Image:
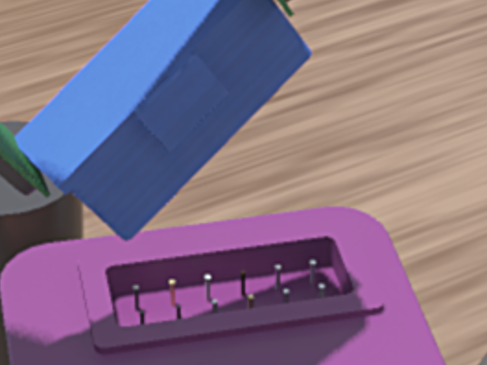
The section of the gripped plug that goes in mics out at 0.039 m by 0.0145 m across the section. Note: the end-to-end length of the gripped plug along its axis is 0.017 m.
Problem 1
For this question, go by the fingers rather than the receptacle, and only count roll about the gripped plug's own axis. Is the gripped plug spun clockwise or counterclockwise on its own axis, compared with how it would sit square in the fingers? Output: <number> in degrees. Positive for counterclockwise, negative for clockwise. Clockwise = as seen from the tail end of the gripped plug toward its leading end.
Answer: 14

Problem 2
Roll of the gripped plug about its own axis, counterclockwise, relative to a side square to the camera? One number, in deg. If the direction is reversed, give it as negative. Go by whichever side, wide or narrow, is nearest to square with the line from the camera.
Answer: 5

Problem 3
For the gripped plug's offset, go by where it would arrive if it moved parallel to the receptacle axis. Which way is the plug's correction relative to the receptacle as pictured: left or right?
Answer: Right

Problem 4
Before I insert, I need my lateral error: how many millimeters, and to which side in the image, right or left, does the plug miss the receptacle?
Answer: 5 mm, left

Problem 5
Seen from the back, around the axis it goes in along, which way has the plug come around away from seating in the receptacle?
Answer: Counterclockwise

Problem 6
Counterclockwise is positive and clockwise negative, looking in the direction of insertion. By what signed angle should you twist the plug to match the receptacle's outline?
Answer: -21°

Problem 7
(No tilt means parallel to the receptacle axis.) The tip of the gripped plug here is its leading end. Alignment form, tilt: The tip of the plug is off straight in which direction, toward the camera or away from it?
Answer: The tip is off straight by 12° away from the camera.

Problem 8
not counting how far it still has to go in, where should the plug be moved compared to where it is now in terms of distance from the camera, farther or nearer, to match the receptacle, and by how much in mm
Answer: farther, 1 mm

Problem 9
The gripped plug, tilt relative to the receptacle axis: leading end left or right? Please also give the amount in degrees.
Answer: 30° right

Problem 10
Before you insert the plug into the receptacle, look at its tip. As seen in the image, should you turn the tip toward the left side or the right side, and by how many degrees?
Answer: The left side, 30 degrees

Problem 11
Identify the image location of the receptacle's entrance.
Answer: (229, 279)

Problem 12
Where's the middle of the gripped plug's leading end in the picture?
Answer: (197, 128)

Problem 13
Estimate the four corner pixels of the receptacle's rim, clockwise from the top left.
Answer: (103, 266), (333, 235), (356, 293), (116, 327)

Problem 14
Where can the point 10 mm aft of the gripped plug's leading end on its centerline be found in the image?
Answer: (161, 88)

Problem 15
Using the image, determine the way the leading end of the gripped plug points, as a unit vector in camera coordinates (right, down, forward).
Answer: [0.47, 0.48, 0.74]

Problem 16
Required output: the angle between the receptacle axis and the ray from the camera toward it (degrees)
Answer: 47

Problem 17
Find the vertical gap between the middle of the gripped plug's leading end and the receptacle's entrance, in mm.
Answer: 31

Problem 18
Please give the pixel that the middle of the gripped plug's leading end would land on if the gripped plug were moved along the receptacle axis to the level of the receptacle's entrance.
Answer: (200, 283)
